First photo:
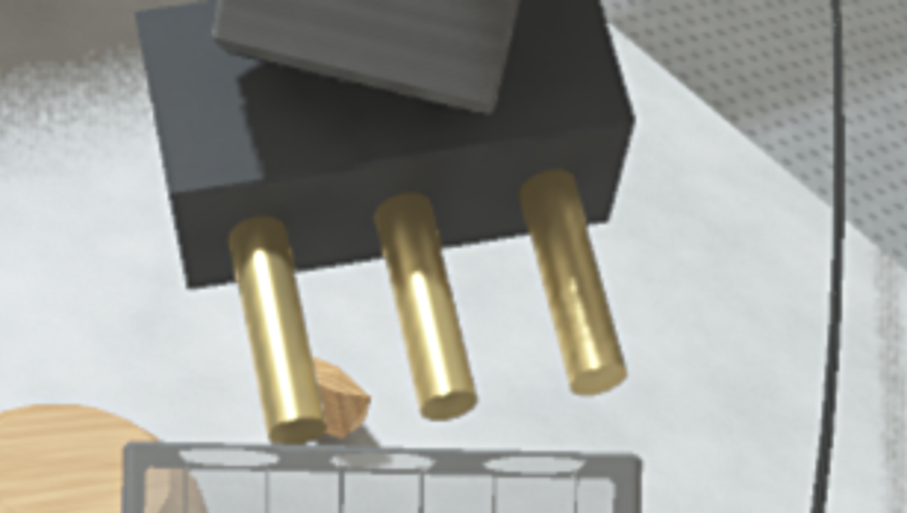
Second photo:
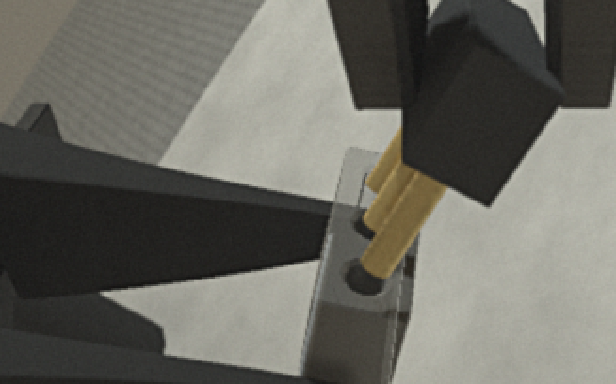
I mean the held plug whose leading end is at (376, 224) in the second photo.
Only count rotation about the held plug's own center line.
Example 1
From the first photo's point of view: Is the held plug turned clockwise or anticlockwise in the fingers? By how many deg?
clockwise, 9 degrees
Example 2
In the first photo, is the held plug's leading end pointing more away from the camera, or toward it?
toward
